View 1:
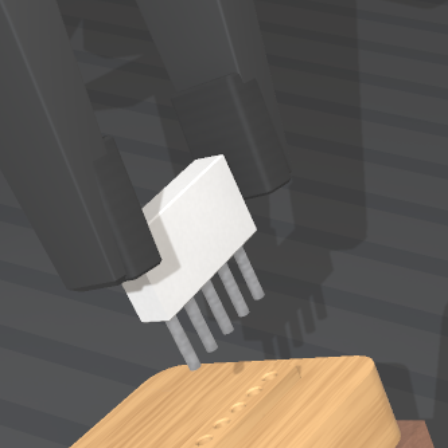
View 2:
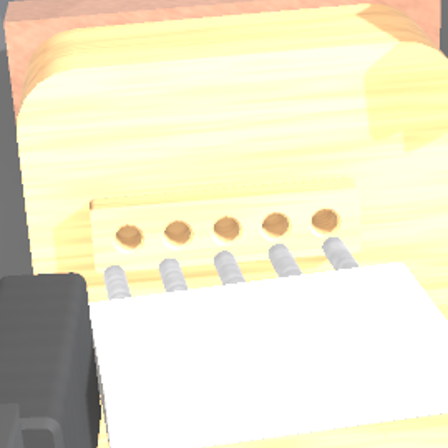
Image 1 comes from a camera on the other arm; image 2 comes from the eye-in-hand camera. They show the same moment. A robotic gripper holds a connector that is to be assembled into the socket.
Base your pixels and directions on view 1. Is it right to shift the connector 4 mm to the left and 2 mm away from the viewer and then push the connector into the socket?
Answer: Not yet. Swing the connector's rear end 2 degrees to the right and 5 degrees away from the viewer, pivoting on its leading end. Then make that move, and guide it straight in.
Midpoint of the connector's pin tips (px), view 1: (228, 330)
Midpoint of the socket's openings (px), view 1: (237, 407)
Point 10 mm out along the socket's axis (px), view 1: (216, 357)
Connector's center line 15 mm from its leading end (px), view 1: (191, 254)
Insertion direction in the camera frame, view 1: [0.40, 0.83, 0.38]
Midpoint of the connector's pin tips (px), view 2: (224, 260)
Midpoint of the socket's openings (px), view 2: (226, 231)
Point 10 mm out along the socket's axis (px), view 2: (236, 275)
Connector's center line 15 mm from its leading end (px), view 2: (257, 336)
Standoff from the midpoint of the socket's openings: 14 mm
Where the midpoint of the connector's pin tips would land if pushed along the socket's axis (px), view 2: (210, 198)
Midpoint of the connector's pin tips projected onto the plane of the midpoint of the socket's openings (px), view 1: (259, 402)
